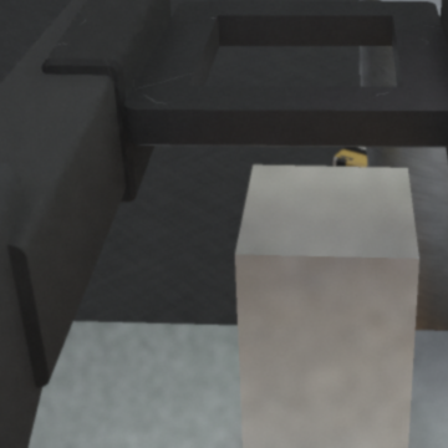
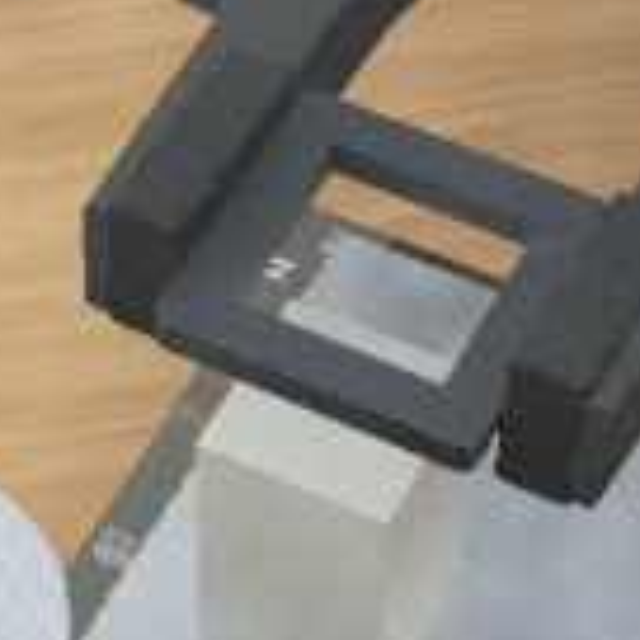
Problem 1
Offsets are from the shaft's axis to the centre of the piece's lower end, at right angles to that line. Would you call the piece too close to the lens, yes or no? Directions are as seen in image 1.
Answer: Yes

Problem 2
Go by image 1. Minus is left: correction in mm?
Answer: 3.3 mm

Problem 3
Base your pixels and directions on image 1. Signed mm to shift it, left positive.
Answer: -3.3 mm

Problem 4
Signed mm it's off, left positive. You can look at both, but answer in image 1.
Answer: 3.3 mm
